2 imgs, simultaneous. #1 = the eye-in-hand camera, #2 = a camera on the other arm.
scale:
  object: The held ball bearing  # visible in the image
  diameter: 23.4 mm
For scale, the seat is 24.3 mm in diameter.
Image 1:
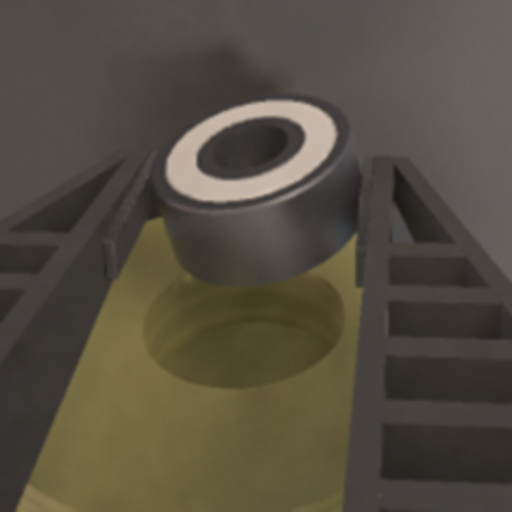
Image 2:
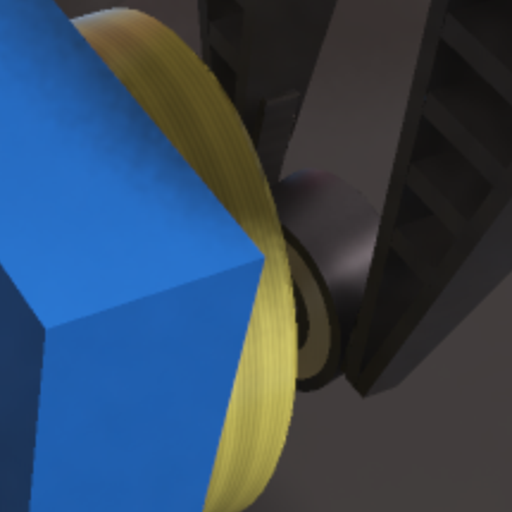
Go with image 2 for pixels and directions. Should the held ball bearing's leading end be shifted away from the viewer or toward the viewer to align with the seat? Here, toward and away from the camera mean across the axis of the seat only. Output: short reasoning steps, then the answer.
Image 2: leading end at (272, 302), seat at (168, 305)
Image 1: leading end at (269, 217), seat at (245, 317)
Let g be the gap along the axis, d the offset away from image 2's camera, and s the offset downward in image 2
s ≈ 3.5 mm
In image 2 it looks 11.7 mm out along the axis: 0.9 g - 0.44 d = 11.7
In image 1 it looks 10.9 mm out along the axis: 0.8 g + 0.52 d + 0.31 s = 10.9
Solving: g = 12.7 mm, d = -0.6 mm
Final answer: away
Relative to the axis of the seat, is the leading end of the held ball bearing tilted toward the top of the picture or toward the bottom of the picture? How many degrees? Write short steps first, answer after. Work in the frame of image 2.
Leading end at (272, 302)
10 mm back along its center line: (336, 262)
If it were straight, that would be at (343, 278)
The difference has a component of 17.2 px toward the top of the picture
At about 8.58 px/mm, that's 17.2 / 8.58 = 2.0 mm
Its rear end leans asin(2.0 / 10) = 12° that way, so its leading end points toward the bottom of the picture
Final answer: 12 degrees down
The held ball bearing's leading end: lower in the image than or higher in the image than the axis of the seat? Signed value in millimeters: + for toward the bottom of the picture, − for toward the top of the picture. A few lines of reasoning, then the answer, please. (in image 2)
Leading end at (272, 302), seat at (168, 305)
Gap along the axis ≈ 12.8 mm
Pushed straight in, it lands at (178, 334)
Its miss has a component of 30.4 px toward the bottom of the picture
Scale that way ≈ 8.8 px/mm
Offset = 30.4 / 8.8 = 3.5 mm
Final answer: +3.5
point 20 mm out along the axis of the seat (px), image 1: (239, 169)
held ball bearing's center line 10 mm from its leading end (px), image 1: (250, 146)
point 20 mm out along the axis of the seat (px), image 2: (314, 257)
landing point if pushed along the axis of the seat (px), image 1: (272, 308)
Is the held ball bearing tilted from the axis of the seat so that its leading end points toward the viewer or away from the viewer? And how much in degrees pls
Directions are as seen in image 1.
5 degrees away
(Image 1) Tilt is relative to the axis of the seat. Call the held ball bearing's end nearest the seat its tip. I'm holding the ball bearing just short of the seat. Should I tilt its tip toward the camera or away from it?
Toward the camera.
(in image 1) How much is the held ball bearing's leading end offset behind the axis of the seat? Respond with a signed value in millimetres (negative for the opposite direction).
+1.2
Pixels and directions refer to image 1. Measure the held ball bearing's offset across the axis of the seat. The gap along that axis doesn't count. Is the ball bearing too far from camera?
Yes
